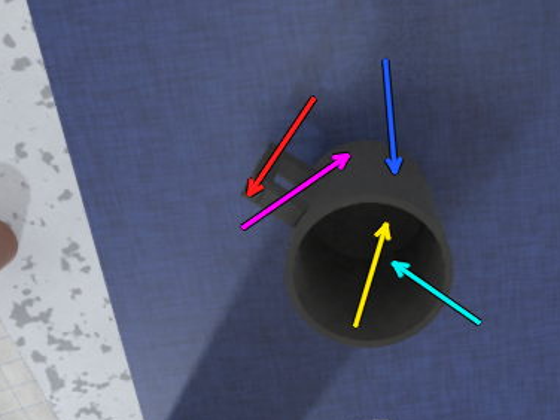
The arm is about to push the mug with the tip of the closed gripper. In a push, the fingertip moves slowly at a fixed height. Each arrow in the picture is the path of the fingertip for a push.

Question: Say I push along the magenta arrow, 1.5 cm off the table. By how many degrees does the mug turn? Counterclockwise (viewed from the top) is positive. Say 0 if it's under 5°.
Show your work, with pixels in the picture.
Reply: The push goes from [243, 227] to [347, 155].
In the picture, it goes mostly right.
The center of mass is at [357, 222]. Projected to the push's height, it's at [357, 206].
The push's line passes above the center of mass.
Pushing right, above the center of mass, turns it clockwise.
Answer: -34
